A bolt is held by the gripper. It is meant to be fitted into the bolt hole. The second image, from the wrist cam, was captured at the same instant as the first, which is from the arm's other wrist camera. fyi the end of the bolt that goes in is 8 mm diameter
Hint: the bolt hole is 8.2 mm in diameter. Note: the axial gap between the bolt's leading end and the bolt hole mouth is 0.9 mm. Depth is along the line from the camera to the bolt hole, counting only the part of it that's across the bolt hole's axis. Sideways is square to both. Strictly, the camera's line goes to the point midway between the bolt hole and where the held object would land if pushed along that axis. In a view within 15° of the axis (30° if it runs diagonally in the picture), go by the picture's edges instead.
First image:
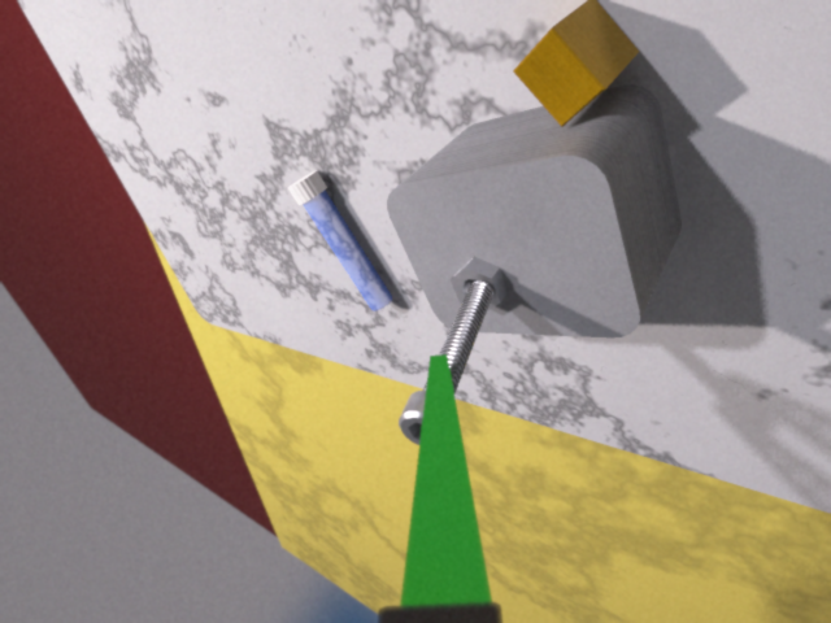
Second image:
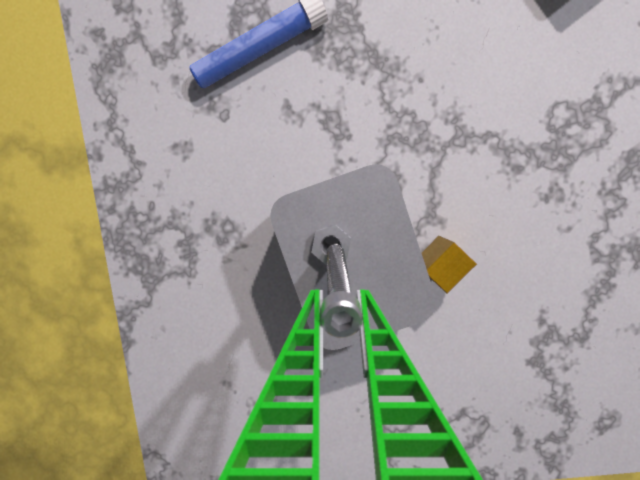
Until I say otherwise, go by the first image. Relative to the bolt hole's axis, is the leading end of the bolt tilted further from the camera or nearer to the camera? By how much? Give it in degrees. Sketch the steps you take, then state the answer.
If it were straight, the bolt would be seen about 47° from end-on
It's seen about 39° from end-on
Its rear end leans 47 - 39 = 8° nearer to the camera, so its leading end points further from the camera
Answer: further, 8°
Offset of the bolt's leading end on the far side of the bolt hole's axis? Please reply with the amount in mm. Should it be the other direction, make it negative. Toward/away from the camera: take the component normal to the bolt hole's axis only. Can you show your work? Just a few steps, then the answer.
Leading end at (481, 290), bolt hole at (474, 291)
Gap along the axis ≈ 0.9 mm
Pushed straight in, it lands at (482, 289)
Its miss has a component of 6.6 px nearer to the camera
Scale that way ≈ 2.21 px/mm
Offset = 6.6 / 2.21 = 3.0 mm
Answer: -3.0
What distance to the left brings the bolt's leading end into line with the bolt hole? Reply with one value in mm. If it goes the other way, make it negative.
1.5
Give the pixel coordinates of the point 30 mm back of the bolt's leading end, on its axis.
(454, 356)
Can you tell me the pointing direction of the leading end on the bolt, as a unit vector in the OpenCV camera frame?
[0.33, -0.61, 0.72]
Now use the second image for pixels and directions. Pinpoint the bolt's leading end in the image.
(335, 252)
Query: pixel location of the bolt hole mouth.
(331, 245)
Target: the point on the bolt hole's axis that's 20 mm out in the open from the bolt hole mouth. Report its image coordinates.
(330, 252)
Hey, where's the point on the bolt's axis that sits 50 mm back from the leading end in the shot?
(341, 310)
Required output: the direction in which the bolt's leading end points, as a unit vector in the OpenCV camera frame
[0.00, -0.33, 0.94]
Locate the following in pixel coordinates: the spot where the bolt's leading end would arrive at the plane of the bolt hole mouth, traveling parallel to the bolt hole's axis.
(335, 252)
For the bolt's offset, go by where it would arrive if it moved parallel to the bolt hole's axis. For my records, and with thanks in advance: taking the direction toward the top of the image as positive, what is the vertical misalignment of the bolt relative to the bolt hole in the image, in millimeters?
-2.8 mm
